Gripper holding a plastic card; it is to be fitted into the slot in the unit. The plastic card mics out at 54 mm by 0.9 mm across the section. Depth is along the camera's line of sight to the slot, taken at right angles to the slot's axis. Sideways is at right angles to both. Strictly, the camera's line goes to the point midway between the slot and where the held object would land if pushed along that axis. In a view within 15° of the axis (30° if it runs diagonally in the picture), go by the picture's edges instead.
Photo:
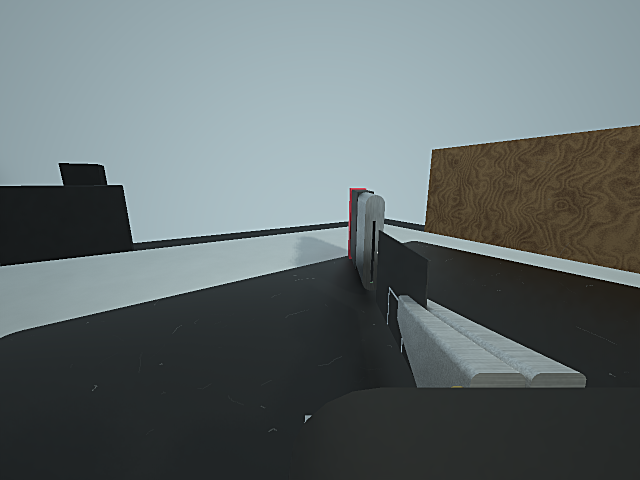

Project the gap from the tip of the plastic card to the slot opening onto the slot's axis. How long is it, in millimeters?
Unclear at this size: about 20 to 43 mm. A closer look would help.
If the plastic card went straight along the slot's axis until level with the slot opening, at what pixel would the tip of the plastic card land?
(369, 252)
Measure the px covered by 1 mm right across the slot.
1.2
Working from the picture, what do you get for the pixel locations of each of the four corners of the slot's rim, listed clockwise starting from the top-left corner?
(373, 221), (375, 221), (372, 282), (370, 282)
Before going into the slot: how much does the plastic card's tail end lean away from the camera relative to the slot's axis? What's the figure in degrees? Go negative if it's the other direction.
-2
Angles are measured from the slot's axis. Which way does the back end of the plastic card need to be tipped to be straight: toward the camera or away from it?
The back end needs to be tipped away from the camera.
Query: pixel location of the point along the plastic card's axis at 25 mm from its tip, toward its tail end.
(386, 277)
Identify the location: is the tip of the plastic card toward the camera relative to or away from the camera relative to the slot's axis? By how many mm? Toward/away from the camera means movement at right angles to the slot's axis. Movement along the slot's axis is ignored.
2 mm toward
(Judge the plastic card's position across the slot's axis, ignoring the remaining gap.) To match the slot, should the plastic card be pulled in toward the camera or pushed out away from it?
Pushed out
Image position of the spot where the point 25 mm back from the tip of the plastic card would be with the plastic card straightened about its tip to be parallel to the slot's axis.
(385, 279)
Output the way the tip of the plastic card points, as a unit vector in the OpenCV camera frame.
[0.01, -0.17, 0.99]
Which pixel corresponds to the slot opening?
(372, 252)
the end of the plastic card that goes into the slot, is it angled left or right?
left
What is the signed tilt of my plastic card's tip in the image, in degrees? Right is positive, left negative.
-3°
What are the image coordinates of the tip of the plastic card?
(377, 266)
